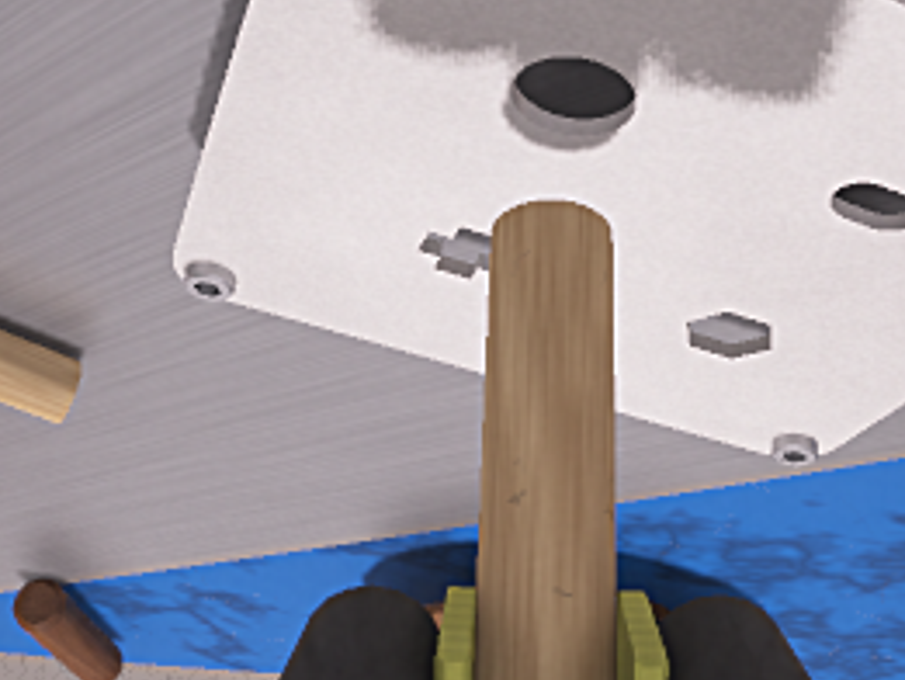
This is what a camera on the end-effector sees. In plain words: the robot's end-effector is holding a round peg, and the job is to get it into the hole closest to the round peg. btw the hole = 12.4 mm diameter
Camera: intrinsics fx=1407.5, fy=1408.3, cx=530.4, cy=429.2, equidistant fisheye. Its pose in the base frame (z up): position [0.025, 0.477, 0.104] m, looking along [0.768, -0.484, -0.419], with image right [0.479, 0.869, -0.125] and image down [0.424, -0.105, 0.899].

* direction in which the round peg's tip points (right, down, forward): [0.02, -0.89, 0.46]
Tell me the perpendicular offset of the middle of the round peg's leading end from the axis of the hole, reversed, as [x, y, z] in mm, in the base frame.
[-5.4, 3.7, 0.0]
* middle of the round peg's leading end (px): [551, 235]
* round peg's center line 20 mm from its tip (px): [549, 417]
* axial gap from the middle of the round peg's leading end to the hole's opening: 12.1 mm
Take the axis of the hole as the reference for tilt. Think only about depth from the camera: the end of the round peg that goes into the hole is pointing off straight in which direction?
Away from the camera
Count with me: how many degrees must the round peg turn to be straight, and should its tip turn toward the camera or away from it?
3 degrees, toward the camera.
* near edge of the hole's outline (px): [579, 57]
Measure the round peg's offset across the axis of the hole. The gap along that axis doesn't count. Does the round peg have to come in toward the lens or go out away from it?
in
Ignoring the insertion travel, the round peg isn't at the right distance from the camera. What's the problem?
It's too far from the camera.
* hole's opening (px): [573, 97]
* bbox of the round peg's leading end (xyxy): [490, 199, 612, 269]
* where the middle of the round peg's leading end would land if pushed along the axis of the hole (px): [565, 137]
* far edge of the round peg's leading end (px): [547, 269]
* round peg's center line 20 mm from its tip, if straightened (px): [525, 420]
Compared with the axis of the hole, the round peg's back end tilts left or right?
right
